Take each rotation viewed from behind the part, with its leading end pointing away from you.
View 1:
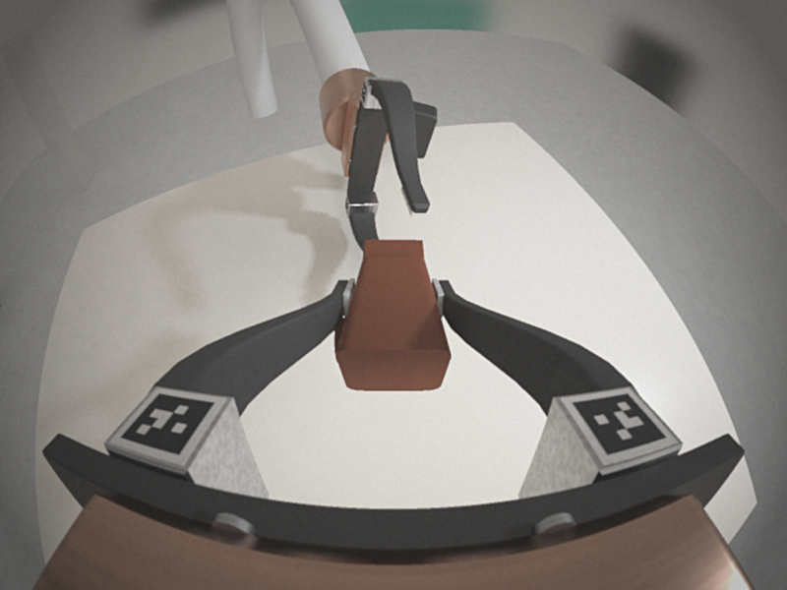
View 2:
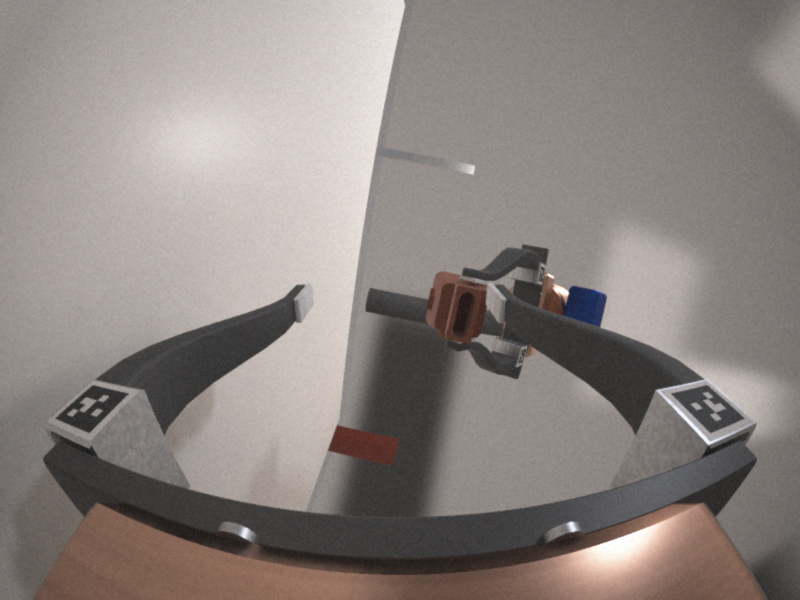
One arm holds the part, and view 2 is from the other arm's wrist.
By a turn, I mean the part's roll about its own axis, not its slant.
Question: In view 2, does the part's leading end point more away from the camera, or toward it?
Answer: Toward
